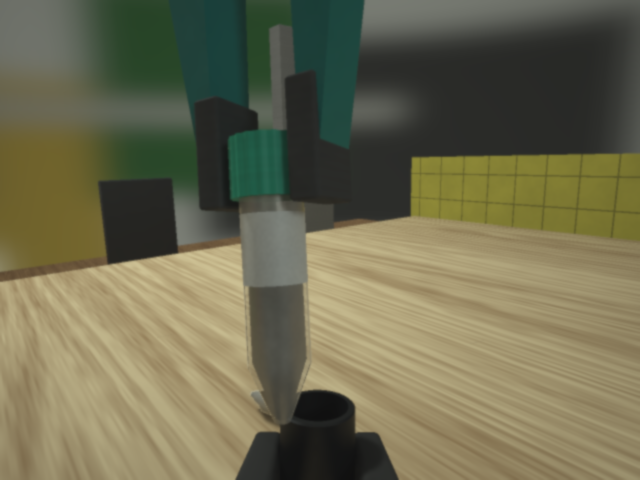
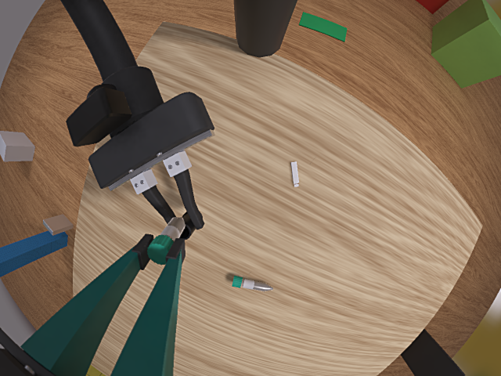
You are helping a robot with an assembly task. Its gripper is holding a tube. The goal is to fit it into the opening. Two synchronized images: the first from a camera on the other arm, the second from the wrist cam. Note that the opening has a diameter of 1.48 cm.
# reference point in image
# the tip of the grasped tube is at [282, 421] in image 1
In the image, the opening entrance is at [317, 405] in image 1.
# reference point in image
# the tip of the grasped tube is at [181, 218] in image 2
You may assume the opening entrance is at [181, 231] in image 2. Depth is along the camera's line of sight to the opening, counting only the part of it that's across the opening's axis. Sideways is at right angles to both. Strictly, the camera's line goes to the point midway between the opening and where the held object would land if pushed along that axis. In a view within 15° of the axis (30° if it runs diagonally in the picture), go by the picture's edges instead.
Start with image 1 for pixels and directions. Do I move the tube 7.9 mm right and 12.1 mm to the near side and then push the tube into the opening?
No. That move goes the wrong way. Swing the tube's tail end 3° right and 5° to the near side, pivoting on its tip. Move the tube 7.9 mm right and 12.1 mm to the far side. Then slide it straight in.
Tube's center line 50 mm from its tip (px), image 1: [270, 183]
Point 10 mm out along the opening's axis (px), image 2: [178, 236]
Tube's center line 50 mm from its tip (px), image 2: [163, 247]
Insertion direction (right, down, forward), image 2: [0.03, -0.20, 0.98]
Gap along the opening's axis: 2.7 mm
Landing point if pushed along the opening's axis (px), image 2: [182, 217]
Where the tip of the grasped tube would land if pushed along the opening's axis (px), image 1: [282, 433]
